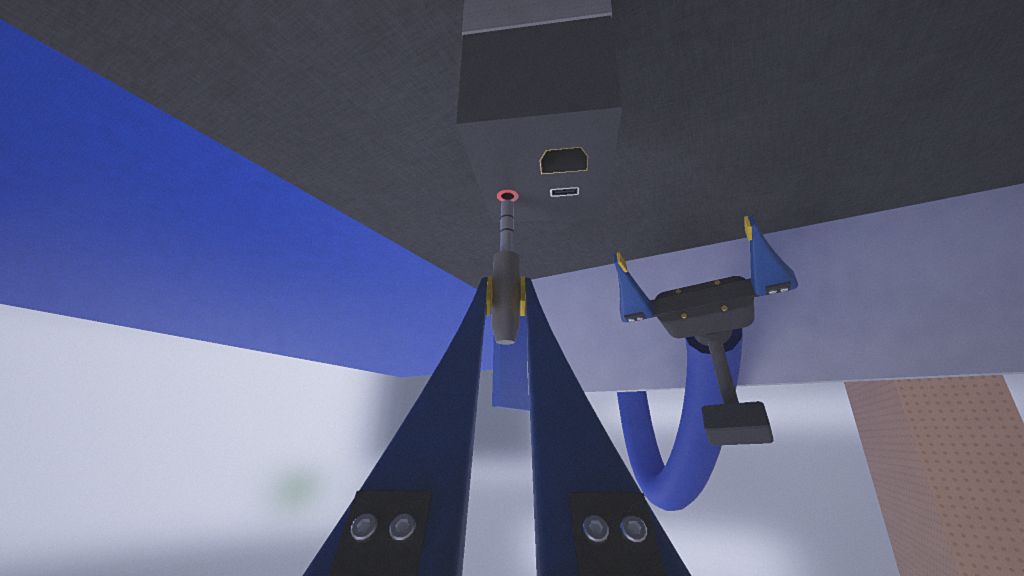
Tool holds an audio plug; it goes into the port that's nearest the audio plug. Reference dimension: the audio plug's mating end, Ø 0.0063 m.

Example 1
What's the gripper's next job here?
It's lined up and straight, so slide it straight in.

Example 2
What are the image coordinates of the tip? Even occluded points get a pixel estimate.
(507, 202)

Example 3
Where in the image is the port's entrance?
(507, 196)

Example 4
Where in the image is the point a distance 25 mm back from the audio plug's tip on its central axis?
(506, 247)

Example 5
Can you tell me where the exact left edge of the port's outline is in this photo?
(501, 196)

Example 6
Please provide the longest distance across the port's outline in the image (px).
13

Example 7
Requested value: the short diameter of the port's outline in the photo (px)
8

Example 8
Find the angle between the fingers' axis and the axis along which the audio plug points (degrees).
35

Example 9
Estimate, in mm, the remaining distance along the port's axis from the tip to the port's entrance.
3 mm

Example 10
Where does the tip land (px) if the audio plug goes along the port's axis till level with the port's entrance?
(507, 196)

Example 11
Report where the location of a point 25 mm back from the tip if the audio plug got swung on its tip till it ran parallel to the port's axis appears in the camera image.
(506, 247)
